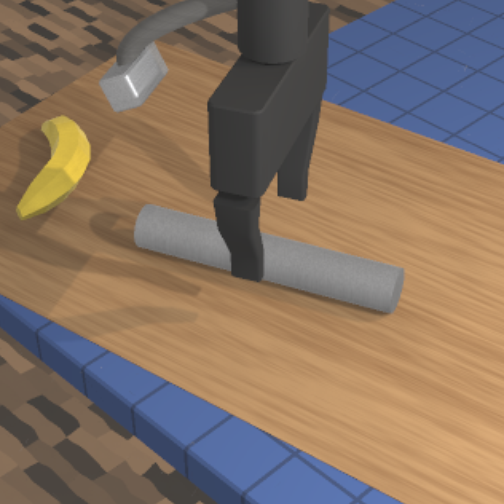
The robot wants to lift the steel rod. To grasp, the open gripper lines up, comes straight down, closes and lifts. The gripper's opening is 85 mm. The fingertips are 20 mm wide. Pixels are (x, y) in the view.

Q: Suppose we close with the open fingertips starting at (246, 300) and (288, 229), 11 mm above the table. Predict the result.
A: It's held firmly, and lifts cleanly.
